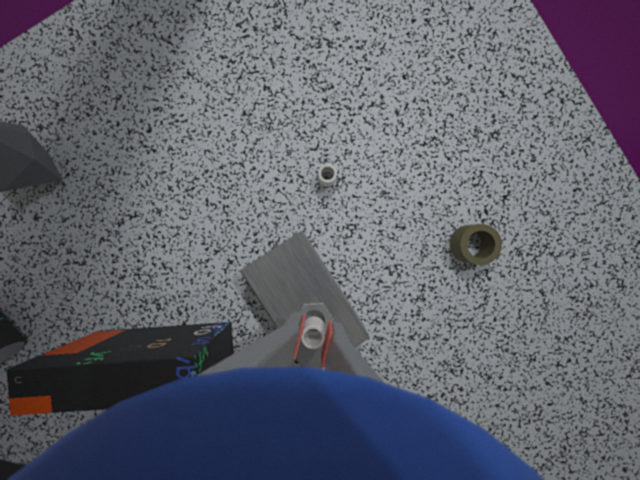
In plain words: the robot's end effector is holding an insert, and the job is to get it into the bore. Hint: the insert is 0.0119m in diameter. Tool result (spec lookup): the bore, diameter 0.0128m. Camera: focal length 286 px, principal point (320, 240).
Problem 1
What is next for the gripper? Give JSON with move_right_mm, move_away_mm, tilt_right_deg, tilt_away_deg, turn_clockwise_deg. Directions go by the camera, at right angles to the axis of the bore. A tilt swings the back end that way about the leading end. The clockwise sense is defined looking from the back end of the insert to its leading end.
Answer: {"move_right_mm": -0.2, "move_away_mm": -0.1, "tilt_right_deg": 0, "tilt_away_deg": 0, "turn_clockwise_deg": 0}
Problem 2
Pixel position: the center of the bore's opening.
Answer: (314, 320)
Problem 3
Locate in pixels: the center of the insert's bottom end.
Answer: (313, 327)
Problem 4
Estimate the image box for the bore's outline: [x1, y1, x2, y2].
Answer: [303, 309, 324, 331]
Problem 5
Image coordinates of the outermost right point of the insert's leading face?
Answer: (324, 328)
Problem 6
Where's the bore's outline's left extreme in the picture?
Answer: (303, 319)
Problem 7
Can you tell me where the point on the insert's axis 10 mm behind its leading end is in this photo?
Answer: (313, 333)
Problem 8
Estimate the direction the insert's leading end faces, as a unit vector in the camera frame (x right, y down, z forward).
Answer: [0.01, -0.01, 1.00]
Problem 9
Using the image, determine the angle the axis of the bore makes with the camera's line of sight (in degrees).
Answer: 16.5
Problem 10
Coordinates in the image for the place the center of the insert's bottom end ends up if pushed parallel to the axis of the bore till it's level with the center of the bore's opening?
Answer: (314, 321)
